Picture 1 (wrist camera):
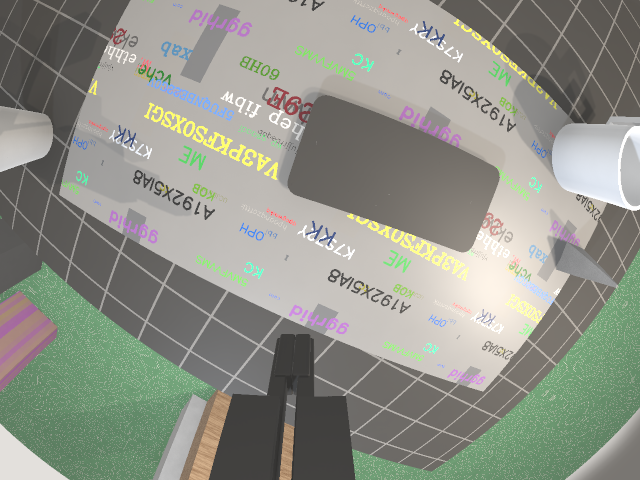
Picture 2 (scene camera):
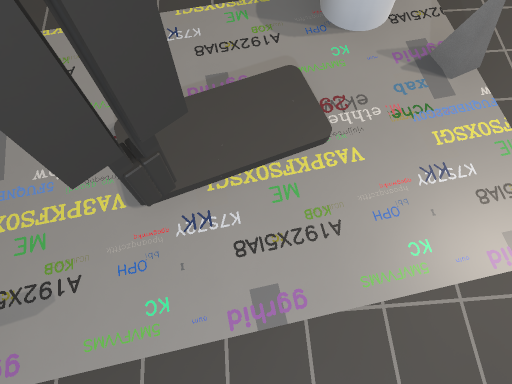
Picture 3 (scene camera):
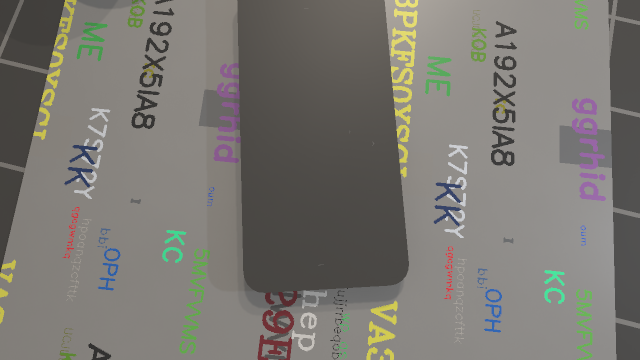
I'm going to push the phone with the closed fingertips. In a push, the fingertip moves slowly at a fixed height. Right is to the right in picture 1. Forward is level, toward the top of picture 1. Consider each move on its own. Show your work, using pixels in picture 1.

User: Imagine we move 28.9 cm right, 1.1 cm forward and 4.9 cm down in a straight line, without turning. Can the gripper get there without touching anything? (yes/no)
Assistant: Path of the gripper's tip: (295, 344) to (620, 265)
Height above the table: 12.0 cm to 7.1 cm
Nothing is in the way.
Answer: yes

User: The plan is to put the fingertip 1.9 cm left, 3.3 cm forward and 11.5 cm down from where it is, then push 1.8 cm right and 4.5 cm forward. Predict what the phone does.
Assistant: Center of mass: (401, 177)
Path: (278, 219) to (300, 162)
Looking along the push, its line passes 7.6 cm left of the center of mass.
Pushing on the left turns it clockwise.
Answer: It slides, and turns clockwise by about 15° (seen from above).

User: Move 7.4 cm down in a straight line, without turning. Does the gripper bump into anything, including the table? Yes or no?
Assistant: Path of the gripper's tip: (295, 344) to (301, 279)
Height above the table: 12.0 cm to 4.6 cm
Nothing is in the way.
Answer: No

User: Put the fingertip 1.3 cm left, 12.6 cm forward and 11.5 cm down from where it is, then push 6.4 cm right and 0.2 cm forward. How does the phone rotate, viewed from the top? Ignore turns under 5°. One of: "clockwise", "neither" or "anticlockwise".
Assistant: Center of mass: (401, 177)
Path: (284, 98) to (370, 96)
Looking along the push, its line passes 6.3 cm left of the center of mass.
Pushing on the left turns it clockwise.
Answer: clockwise

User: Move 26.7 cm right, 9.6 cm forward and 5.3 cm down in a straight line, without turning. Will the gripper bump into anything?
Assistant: Path of the gripper's tip: (295, 344) to (622, 169)
Height above the table: 12.0 cm to 6.7 cm
After 24.8 cm, a finger hits the mug at (618, 180).
Answer: Yes

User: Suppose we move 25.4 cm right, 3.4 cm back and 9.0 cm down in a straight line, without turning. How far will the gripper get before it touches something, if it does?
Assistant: Path of the gripper's tip: (295, 344) to (561, 293)
Height above the table: 12.0 cm to 3.0 cm
Nothing is in the way.
Answer: All the way
